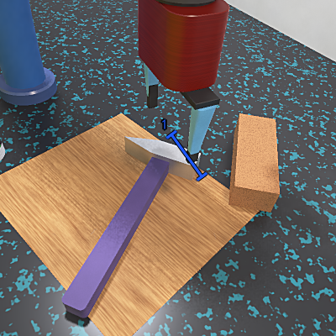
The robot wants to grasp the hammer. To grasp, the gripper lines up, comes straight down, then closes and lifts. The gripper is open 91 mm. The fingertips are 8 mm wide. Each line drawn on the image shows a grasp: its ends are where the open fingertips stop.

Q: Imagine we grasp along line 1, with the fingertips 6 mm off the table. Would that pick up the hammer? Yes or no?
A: No
